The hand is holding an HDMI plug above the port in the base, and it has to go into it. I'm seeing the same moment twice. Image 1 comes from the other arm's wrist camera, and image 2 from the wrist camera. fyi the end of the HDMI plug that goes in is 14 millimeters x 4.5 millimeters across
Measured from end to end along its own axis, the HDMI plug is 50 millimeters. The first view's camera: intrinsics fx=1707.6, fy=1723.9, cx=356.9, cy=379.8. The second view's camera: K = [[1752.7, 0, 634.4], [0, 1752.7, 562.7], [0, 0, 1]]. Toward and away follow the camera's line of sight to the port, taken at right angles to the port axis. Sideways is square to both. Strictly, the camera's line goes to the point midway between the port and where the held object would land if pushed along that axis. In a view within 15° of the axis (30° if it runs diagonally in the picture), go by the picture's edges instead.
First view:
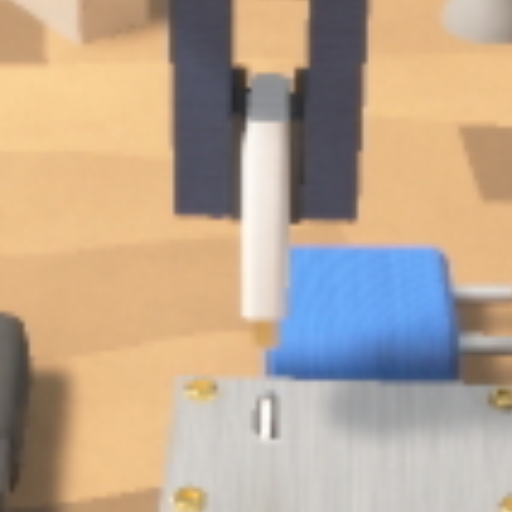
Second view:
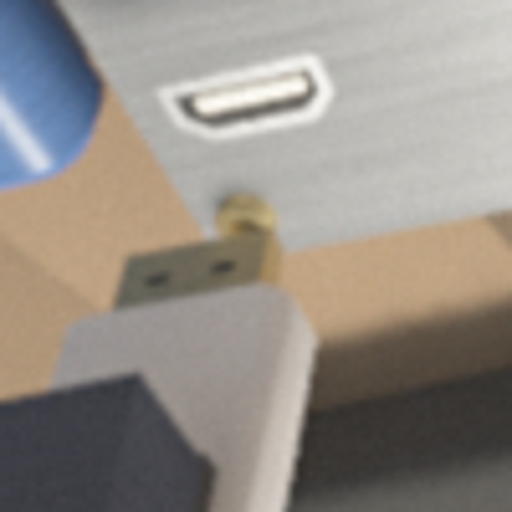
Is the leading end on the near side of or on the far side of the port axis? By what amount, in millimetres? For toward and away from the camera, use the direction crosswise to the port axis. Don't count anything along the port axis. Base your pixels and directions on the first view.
0.0 mm
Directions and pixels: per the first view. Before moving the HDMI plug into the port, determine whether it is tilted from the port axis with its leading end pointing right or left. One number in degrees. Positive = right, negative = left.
0
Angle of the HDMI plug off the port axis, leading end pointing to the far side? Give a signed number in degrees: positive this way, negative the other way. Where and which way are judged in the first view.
0
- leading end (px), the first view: (266, 328)
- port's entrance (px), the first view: (266, 415)
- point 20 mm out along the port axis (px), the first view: (266, 335)
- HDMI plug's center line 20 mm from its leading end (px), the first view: (267, 241)
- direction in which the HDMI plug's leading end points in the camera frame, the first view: [-0.04, 0.79, 0.61]
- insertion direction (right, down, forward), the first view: [-0.04, 0.79, 0.61]
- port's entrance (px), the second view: (250, 101)
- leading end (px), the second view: (210, 258)
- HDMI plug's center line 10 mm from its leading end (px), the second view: (190, 339)
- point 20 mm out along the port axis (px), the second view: (213, 245)
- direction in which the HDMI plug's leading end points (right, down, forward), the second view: [0.03, -0.80, 0.60]
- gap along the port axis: 21.6 mm
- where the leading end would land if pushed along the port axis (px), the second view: (250, 100)
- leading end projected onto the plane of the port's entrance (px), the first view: (266, 415)
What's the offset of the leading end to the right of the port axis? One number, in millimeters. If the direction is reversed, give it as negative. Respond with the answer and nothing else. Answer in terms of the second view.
0.0
